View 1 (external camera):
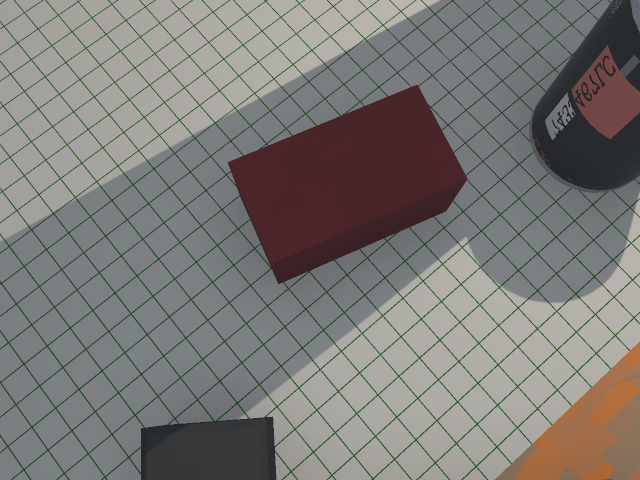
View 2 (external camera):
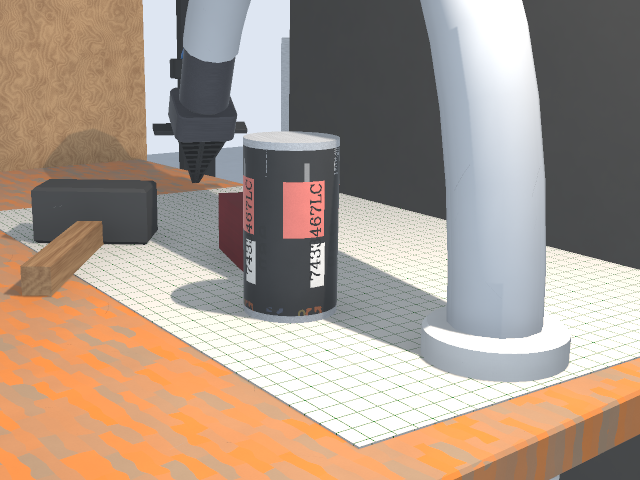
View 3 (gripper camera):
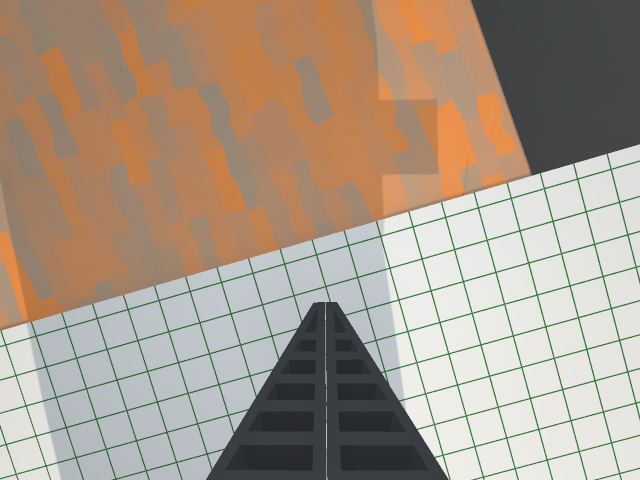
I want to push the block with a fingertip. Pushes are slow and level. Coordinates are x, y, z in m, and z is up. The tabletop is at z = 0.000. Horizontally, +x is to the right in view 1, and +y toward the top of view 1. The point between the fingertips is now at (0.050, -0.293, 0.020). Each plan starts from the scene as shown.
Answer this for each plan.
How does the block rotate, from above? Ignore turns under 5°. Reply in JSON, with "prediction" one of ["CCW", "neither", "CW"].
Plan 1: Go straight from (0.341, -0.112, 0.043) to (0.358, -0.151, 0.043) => {"prediction": "CW"}
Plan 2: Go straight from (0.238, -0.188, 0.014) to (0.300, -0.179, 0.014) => {"prediction": "neither"}
